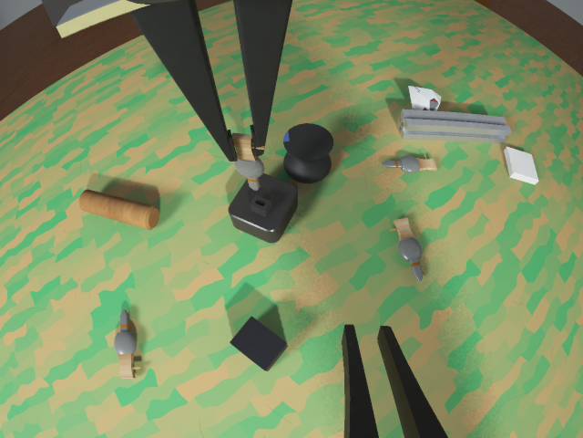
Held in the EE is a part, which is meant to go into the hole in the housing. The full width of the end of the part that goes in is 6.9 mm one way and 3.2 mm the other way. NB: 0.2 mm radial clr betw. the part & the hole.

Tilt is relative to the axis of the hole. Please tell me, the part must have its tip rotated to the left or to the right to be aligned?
To the left.

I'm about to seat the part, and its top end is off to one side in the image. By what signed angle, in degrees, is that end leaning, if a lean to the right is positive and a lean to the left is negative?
-3°

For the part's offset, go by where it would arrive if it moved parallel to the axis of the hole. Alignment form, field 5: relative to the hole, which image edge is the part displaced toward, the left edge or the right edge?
Left edge

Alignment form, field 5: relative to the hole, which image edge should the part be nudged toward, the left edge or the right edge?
Right edge

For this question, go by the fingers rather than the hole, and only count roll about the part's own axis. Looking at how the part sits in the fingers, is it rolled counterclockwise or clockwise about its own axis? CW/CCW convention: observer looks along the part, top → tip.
Clockwise

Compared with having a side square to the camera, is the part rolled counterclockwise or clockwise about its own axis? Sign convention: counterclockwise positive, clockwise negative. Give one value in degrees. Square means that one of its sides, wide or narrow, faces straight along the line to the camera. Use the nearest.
-29

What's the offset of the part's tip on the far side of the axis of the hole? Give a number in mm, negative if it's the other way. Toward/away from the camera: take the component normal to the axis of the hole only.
+1.6

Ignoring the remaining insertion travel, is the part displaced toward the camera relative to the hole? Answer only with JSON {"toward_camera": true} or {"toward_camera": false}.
{"toward_camera": false}

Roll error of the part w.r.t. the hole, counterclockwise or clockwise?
Counterclockwise
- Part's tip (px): (255, 189)
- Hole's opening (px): (260, 202)
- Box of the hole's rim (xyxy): [255, 199, 265, 206]
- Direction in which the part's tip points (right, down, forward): [0.06, 0.48, 0.87]
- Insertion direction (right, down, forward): [0.01, 0.48, 0.88]
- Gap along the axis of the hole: 14.0 mm
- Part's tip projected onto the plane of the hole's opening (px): (257, 201)
